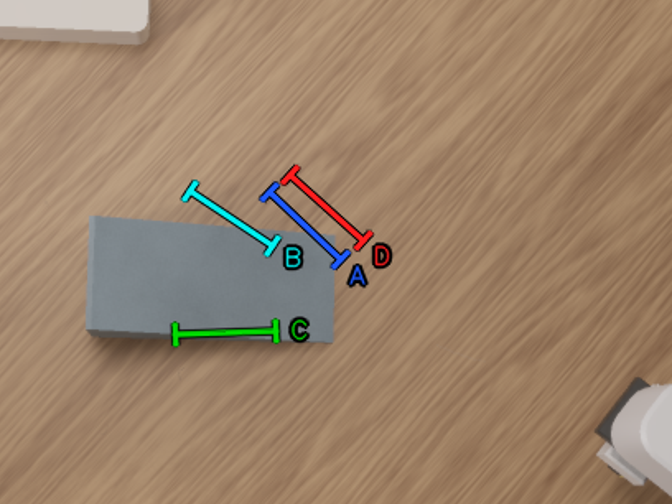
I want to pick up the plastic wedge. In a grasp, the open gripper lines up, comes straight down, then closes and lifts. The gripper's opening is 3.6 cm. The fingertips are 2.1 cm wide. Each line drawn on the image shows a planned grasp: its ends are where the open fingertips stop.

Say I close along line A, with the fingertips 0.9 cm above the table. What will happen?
It slips out of the fingers as they lift.
